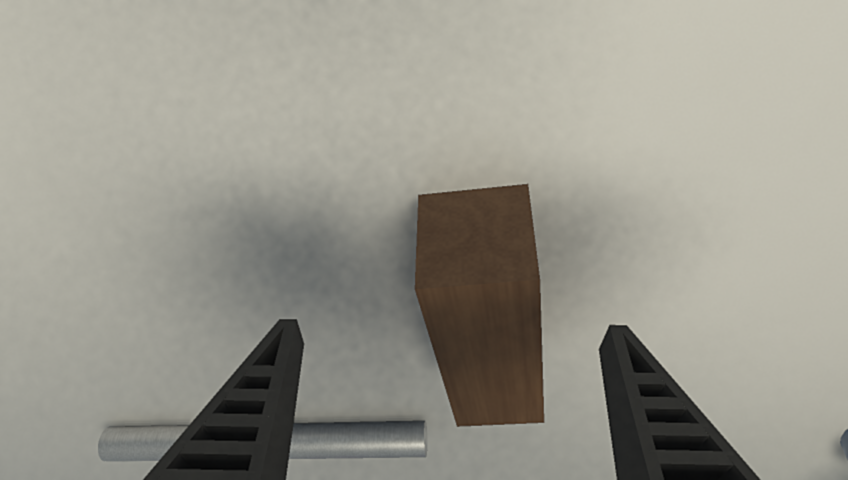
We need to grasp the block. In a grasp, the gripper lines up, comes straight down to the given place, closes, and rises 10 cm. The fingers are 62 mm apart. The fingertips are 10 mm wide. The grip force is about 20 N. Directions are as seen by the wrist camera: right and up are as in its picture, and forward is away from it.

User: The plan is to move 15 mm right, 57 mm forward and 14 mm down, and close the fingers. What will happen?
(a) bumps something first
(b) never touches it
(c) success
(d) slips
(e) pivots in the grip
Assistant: c
